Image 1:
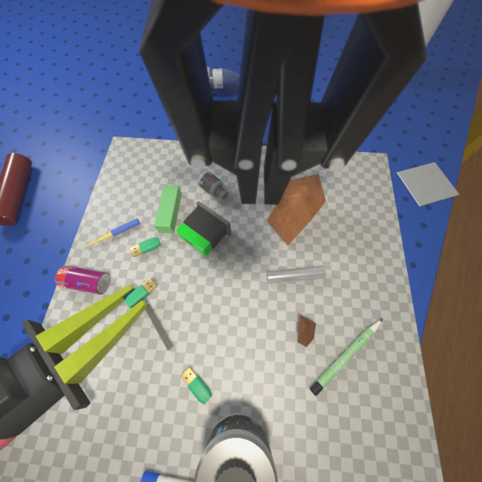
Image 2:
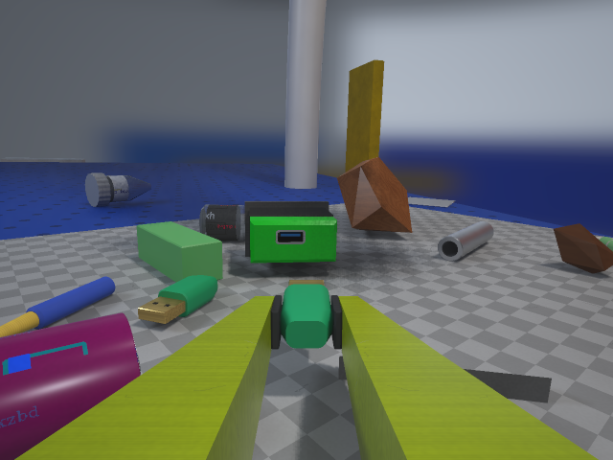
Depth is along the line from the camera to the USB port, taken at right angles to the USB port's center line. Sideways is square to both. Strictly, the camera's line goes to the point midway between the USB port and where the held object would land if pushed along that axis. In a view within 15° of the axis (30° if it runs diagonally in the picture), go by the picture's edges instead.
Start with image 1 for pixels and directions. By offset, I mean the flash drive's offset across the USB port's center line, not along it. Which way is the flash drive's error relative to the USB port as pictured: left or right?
Right

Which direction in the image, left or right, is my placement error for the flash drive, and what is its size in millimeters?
Right, 1.4 mm

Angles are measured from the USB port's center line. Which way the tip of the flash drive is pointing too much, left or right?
It points too much to the right.

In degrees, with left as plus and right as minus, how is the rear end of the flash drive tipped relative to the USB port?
+7°

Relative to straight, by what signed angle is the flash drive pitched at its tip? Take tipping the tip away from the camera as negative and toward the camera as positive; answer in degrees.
+3°

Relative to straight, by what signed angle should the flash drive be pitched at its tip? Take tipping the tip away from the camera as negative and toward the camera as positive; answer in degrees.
-3°

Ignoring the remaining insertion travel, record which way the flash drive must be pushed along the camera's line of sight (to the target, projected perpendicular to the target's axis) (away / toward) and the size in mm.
Toward, 3.0 mm

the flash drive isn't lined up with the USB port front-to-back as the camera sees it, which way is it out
back, away from the camera

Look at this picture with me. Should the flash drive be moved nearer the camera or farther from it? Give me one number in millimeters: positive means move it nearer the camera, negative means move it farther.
+3.0 mm
